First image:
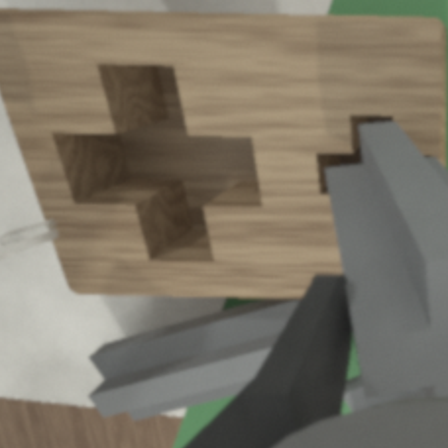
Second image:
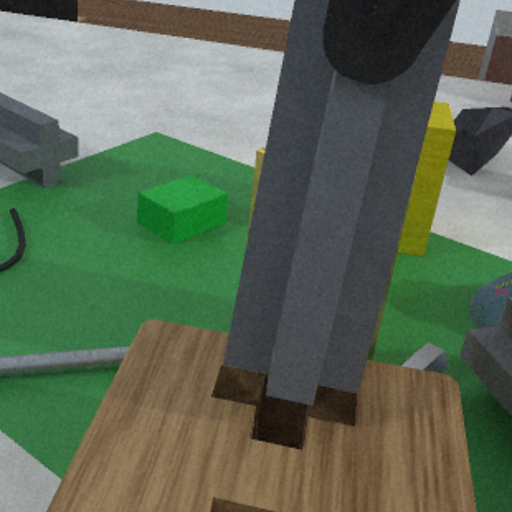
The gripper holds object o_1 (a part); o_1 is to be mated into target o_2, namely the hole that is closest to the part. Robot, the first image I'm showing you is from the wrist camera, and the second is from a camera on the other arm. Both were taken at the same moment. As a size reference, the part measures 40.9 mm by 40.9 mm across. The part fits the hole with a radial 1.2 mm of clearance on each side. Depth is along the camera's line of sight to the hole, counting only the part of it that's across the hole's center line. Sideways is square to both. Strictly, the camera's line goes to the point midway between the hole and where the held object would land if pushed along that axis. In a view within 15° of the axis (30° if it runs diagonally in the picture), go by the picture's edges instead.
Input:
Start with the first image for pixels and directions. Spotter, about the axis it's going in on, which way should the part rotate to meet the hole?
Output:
Clockwise
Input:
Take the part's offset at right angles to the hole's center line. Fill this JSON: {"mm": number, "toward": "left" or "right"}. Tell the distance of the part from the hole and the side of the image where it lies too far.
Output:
{"mm": 3.7, "toward": "right"}
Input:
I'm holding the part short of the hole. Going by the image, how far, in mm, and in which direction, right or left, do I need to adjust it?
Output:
3.7 mm, left
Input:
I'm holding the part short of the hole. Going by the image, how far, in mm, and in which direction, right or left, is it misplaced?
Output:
3.7 mm, right
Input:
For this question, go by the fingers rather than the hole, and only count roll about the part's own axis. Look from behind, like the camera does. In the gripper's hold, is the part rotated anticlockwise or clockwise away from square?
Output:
It's rotated anticlockwise by 3.1 degrees.
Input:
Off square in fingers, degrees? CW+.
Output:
-3.1°
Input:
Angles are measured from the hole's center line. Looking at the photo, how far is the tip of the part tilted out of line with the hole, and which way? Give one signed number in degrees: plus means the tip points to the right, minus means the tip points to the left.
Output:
-14.1°
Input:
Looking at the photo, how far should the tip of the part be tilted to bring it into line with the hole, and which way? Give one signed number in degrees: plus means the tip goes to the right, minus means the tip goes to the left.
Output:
14.1°
